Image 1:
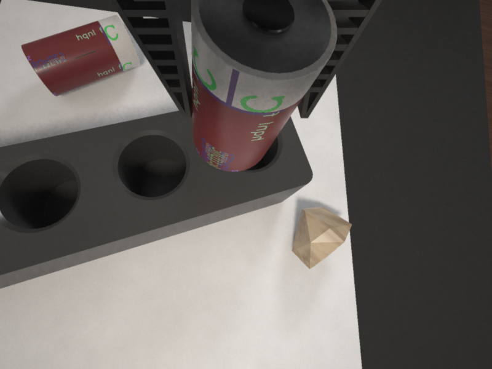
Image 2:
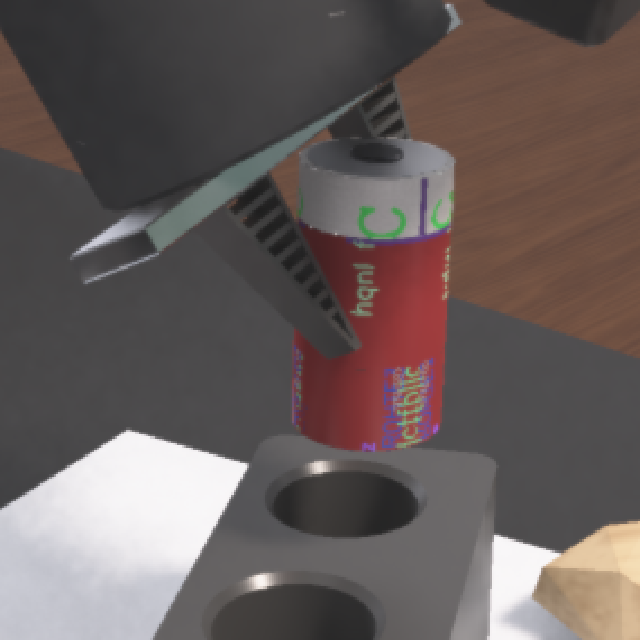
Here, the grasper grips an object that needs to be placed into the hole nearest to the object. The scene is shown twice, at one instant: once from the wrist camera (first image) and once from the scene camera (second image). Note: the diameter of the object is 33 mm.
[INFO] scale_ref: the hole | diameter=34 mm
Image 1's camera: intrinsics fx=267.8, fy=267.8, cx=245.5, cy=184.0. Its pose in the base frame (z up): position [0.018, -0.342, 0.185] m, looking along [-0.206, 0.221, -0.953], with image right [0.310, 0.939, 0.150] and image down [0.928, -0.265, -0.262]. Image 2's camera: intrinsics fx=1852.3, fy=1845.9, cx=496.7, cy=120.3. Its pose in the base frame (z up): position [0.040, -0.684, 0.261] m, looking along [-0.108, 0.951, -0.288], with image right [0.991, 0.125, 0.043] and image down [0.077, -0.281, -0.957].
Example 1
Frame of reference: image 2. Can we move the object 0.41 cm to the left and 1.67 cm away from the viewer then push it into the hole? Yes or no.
Yes. It's already straight, so go ahead.
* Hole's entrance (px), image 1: (249, 139)
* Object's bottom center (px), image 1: (231, 135)
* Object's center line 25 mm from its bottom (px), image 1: (240, 104)
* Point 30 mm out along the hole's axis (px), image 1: (260, 111)
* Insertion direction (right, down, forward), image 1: [-0.15, 0.26, 0.95]
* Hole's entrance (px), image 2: (346, 497)
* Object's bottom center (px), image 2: (366, 420)
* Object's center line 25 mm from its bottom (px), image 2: (370, 314)
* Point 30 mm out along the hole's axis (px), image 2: (348, 380)
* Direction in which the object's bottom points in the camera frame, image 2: [-0.06, 0.96, 0.26]
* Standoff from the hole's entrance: 2.80 cm
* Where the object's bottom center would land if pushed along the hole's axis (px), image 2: (363, 533)
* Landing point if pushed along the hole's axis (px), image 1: (226, 158)
